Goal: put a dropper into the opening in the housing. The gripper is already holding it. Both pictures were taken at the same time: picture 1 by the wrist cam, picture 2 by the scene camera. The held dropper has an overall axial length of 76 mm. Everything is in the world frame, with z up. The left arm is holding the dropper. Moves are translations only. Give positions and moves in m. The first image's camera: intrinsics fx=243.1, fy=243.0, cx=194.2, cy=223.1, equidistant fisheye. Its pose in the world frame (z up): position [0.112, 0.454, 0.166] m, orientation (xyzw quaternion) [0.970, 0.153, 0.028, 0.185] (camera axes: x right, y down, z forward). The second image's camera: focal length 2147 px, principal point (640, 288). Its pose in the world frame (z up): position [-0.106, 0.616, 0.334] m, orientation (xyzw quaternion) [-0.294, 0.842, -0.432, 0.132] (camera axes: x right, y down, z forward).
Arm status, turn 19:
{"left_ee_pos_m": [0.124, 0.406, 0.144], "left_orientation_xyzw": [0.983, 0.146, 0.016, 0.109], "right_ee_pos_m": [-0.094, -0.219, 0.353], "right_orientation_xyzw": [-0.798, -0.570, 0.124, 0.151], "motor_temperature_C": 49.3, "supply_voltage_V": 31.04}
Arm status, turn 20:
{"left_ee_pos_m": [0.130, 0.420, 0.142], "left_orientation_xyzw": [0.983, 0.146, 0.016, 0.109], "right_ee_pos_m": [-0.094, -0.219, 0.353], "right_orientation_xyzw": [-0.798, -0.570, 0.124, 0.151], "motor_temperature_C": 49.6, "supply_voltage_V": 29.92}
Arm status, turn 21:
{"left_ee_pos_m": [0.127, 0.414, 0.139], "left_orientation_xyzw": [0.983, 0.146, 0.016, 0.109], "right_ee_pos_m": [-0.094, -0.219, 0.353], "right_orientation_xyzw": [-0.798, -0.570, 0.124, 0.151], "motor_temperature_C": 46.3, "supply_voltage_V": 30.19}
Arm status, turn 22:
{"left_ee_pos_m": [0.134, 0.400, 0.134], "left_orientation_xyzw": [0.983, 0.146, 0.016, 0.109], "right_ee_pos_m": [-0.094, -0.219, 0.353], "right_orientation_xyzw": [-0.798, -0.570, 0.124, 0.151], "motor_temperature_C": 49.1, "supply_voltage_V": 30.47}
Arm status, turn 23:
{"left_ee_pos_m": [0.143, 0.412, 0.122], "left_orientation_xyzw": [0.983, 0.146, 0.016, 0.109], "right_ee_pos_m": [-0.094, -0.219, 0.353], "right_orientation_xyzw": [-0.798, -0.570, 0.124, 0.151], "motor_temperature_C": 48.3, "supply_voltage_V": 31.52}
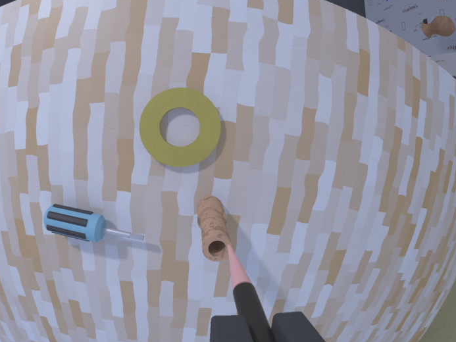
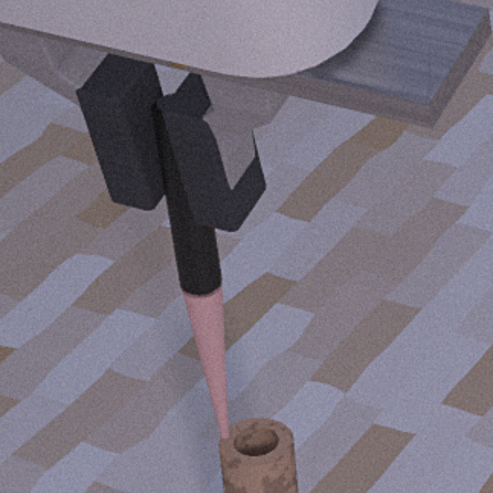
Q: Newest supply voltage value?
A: 31.52 V

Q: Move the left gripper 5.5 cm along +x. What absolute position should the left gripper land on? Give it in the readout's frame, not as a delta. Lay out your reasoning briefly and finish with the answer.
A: Now at [0.143, 0.412, 0.122]
Move by [0.055, 0.000, 0.000]
x: 0.143 + 0.055 = 0.198
y: 0.412 + 0.000 = 0.412
z: 0.122 + 0.000 = 0.122
Answer: [0.198, 0.412, 0.122]

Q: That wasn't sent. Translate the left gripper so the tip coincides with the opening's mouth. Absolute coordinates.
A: [0.139, 0.408, 0.120]
